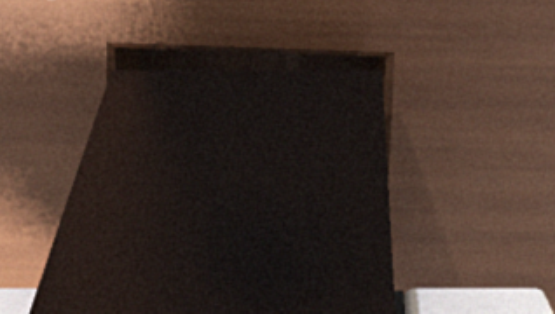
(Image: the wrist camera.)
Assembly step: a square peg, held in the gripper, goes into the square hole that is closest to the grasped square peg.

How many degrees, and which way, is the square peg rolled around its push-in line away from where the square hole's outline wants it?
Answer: 2° counterclockwise.

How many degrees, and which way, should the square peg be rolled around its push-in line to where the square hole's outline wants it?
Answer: 2° clockwise.

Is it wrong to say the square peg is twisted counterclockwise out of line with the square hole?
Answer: No

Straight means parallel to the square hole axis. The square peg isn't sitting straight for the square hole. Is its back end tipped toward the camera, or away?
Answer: Away

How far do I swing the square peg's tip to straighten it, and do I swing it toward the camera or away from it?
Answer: 3°, away from the camera

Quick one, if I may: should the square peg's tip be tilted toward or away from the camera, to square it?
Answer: Away
